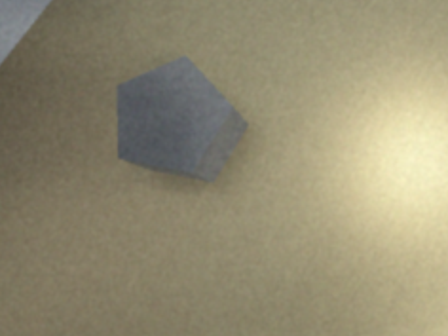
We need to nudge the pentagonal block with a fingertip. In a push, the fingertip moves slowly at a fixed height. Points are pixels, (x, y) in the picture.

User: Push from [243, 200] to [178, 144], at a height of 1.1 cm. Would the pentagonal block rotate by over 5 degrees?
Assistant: Yes
